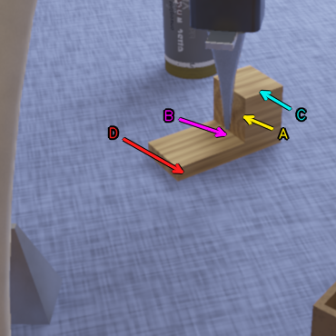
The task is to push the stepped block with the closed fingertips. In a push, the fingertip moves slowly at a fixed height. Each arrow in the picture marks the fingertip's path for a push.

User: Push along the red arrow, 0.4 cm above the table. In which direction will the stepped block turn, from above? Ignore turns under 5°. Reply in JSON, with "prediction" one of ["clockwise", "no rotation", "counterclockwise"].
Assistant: {"prediction": "counterclockwise"}
